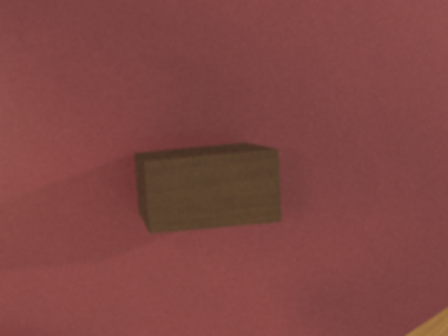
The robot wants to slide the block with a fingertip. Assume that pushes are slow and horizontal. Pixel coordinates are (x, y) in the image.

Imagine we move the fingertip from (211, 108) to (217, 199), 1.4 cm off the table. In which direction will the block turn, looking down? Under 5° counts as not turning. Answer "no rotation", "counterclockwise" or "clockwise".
clockwise
